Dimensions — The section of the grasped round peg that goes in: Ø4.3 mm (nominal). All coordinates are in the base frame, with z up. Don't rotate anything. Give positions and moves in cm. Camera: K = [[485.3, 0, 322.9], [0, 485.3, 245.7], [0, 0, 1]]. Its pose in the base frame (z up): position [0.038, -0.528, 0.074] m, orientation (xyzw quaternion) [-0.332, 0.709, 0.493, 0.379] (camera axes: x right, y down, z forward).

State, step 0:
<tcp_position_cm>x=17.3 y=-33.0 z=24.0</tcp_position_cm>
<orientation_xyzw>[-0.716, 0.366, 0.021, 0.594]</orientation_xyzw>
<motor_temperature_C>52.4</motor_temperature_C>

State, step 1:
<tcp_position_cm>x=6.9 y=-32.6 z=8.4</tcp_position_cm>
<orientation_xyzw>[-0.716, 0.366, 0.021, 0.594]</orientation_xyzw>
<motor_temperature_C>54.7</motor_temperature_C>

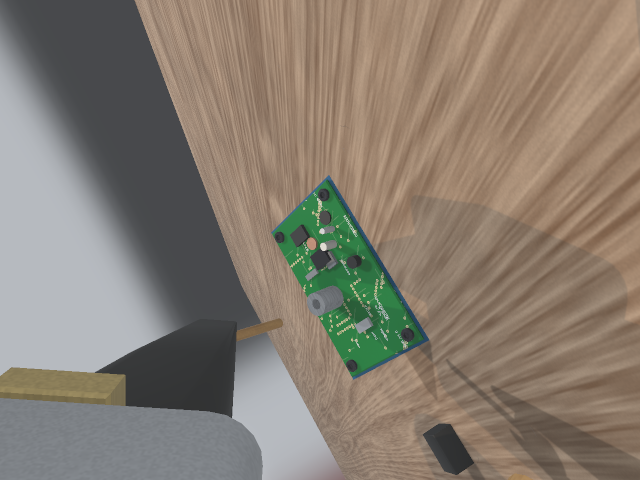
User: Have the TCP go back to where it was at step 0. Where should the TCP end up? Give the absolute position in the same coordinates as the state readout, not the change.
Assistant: x=17.3 y=-33.0 z=24.0
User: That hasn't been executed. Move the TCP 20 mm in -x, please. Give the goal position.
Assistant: x=4.9 y=-32.6 z=8.4
